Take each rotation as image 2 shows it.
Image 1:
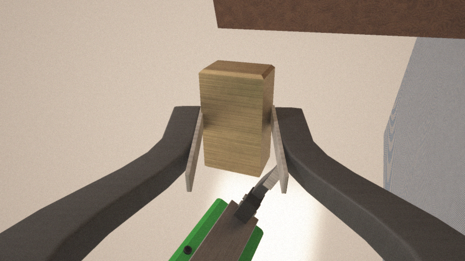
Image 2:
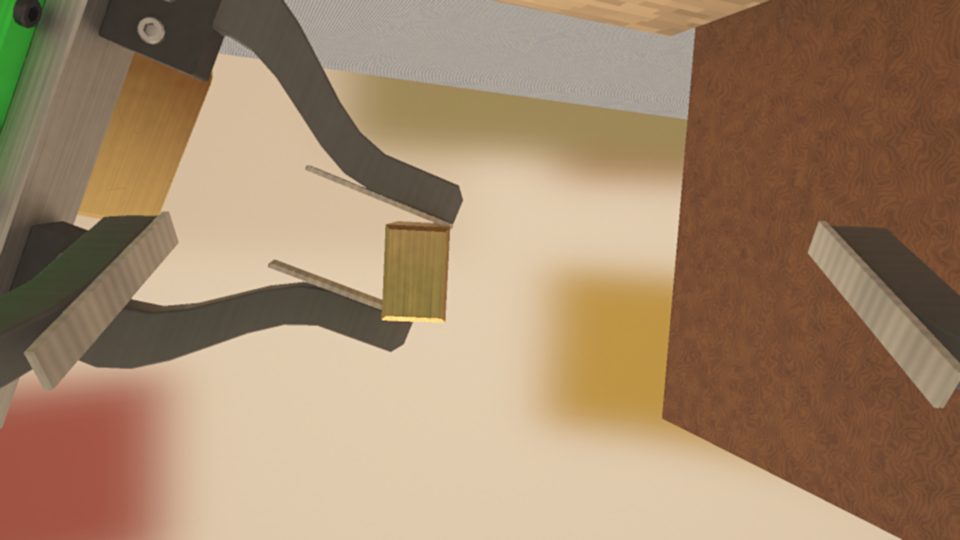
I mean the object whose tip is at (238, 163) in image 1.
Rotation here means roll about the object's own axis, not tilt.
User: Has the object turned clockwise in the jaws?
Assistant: no
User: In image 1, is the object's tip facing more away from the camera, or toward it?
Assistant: away
